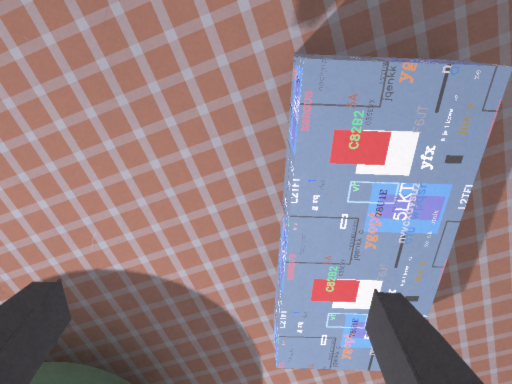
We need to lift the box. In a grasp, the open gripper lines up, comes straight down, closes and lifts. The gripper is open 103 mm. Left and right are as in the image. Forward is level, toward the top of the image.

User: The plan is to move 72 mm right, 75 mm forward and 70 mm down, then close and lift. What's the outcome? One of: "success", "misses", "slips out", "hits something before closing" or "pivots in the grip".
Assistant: success

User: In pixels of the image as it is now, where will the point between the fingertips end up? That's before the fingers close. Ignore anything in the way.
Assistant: (392, 56)

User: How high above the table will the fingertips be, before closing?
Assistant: 16 mm

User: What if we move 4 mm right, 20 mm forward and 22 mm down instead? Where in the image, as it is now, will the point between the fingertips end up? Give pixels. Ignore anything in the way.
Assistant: (232, 221)

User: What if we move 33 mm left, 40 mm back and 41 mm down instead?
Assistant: (165, 305)

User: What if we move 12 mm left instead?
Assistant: (184, 303)

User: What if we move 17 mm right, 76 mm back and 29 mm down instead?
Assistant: (264, 376)

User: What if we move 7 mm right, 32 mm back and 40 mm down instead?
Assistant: (244, 295)
